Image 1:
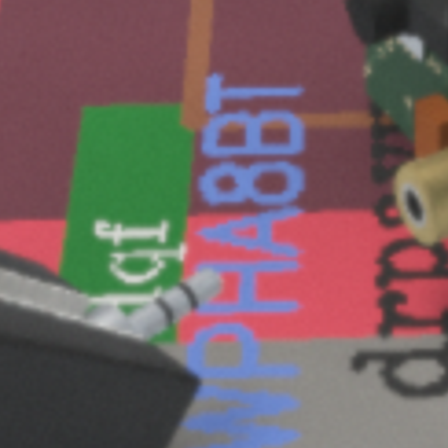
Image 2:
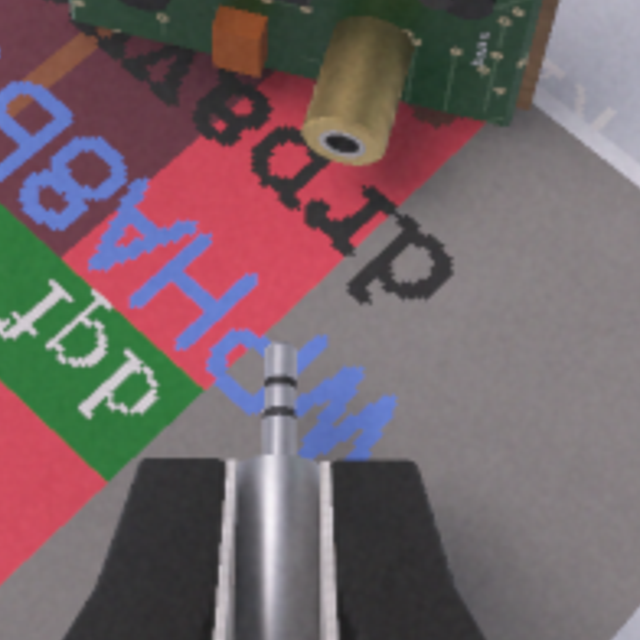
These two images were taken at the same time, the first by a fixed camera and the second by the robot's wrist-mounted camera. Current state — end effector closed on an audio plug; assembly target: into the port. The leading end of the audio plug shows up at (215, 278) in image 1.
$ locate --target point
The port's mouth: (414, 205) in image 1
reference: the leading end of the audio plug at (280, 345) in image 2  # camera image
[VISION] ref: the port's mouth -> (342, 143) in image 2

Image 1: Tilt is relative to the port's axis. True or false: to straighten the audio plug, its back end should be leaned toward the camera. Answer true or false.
false
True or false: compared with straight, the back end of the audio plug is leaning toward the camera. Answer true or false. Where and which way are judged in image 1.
true
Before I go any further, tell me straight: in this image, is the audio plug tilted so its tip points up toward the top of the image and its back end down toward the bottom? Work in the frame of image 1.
Yes
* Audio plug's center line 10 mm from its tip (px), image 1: (148, 320)
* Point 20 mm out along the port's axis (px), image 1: (266, 259)
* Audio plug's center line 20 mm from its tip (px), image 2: (278, 522)
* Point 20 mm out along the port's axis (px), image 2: (296, 293)
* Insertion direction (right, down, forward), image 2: [0.25, -0.85, 0.46]
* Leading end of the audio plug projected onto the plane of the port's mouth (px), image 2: (342, 144)
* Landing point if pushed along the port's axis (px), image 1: (414, 205)
